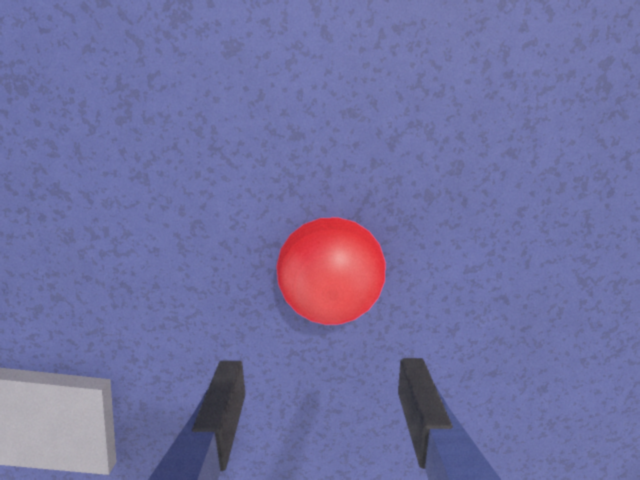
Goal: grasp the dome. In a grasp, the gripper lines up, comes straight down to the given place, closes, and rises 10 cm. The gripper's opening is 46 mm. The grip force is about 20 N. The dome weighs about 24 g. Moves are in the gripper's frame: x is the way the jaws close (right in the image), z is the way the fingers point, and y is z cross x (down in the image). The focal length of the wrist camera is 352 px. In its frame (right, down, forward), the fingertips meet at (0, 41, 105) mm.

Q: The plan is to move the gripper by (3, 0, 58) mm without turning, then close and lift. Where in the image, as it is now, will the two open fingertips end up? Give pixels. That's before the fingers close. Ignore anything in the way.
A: (276, 287) and (378, 286)

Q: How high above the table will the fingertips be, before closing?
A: 17 mm

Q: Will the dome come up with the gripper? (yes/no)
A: no

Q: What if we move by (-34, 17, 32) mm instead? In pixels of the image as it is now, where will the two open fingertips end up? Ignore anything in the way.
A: (179, 358) and (294, 357)

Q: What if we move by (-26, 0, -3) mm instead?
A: (152, 386) and (311, 384)

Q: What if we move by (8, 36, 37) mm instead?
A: (286, 386) and (393, 384)
